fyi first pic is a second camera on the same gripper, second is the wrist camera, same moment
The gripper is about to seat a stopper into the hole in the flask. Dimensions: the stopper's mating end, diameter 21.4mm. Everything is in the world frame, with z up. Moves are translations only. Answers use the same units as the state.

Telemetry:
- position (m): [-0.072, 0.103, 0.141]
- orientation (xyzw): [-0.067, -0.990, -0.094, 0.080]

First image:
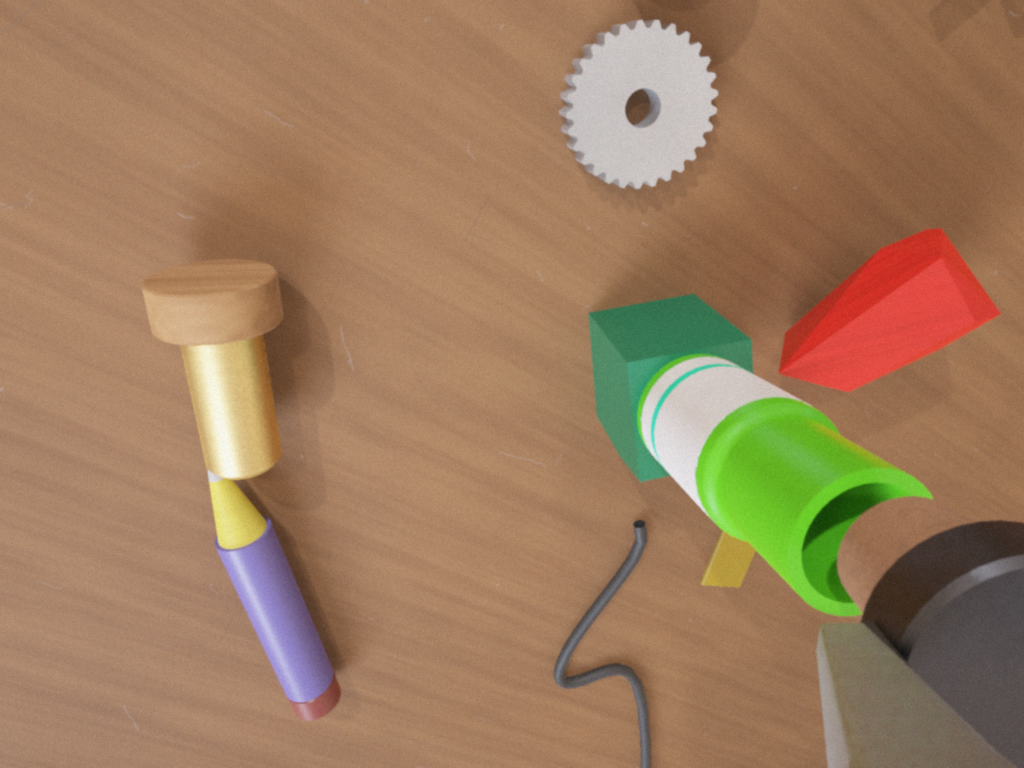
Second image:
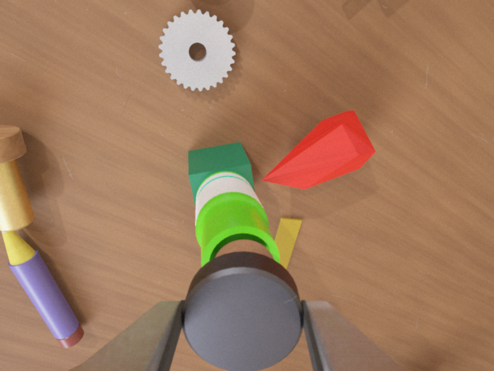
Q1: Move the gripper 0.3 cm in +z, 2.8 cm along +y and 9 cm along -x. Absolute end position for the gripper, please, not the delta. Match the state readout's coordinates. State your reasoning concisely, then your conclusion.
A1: Now at [-0.072, 0.103, 0.141]
Move by [-0.090, 0.028, 0.003]
x: -0.072 - 0.090 = -0.162
y: 0.103 + 0.028 = 0.131
z: 0.141 + 0.003 = 0.144
So: [-0.162, 0.131, 0.144]
